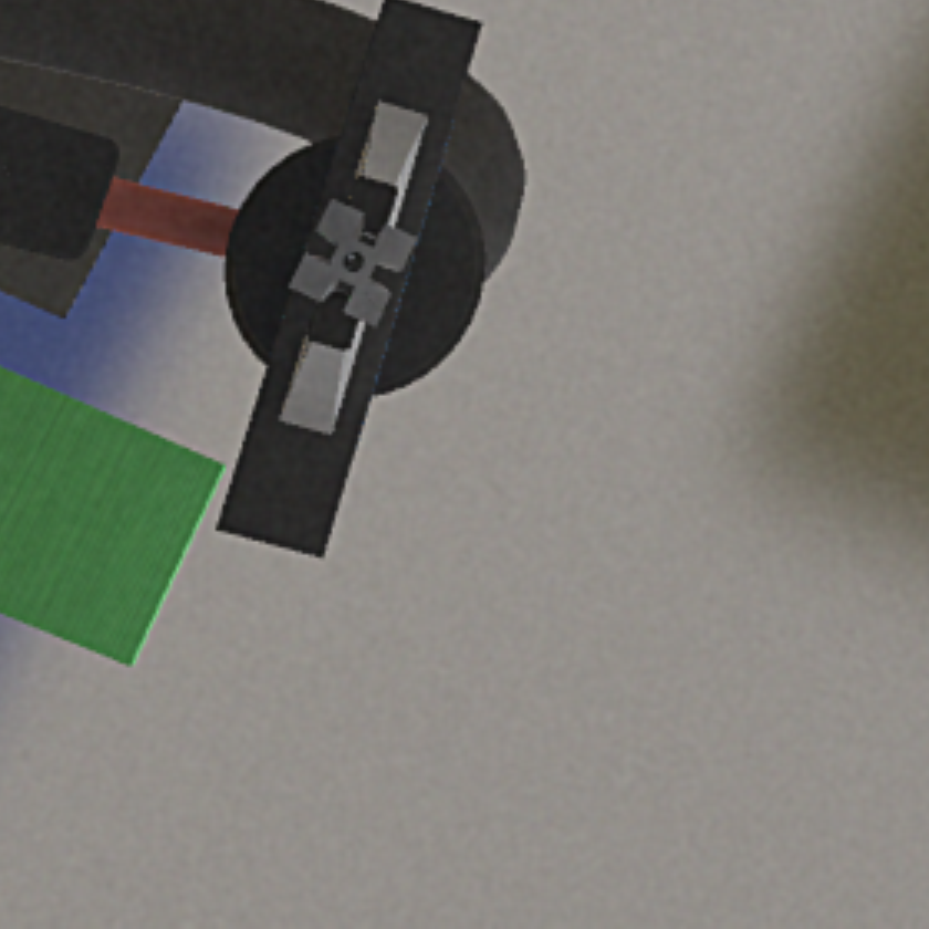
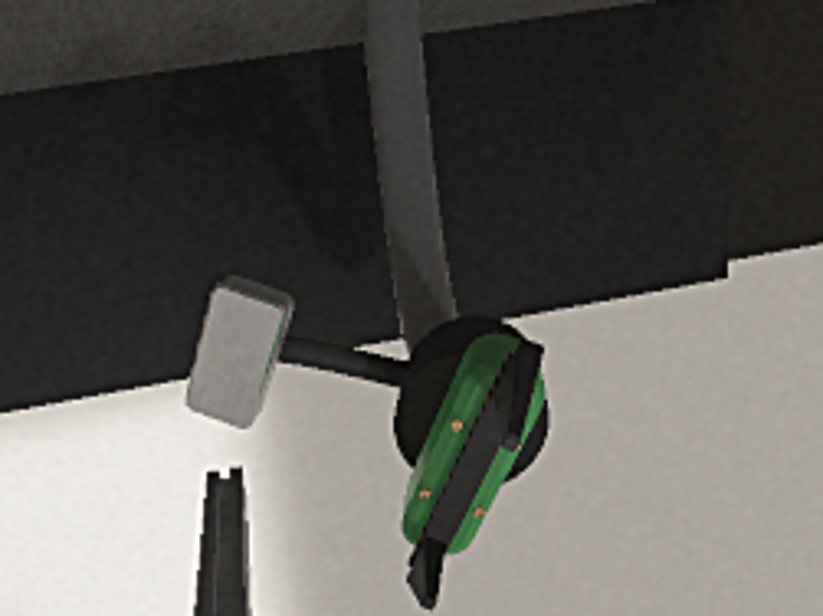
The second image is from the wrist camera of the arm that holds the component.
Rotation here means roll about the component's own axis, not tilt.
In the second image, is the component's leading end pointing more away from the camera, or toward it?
Away
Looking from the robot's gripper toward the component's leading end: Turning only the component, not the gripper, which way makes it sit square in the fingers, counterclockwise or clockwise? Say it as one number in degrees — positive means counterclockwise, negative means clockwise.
-9
